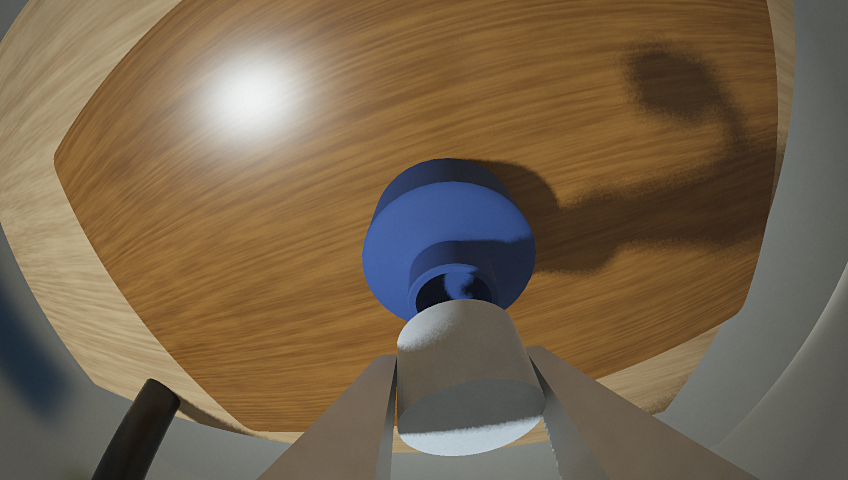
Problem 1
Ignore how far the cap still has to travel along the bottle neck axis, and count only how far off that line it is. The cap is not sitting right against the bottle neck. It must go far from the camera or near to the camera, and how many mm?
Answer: Near to the camera, by 2 mm.
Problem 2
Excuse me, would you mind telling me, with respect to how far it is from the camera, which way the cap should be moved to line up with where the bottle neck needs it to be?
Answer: Nearer the camera
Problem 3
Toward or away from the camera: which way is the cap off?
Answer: Away from the camera
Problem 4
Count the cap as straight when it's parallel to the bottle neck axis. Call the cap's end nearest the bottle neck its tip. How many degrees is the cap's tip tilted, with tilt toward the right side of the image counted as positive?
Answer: -4°
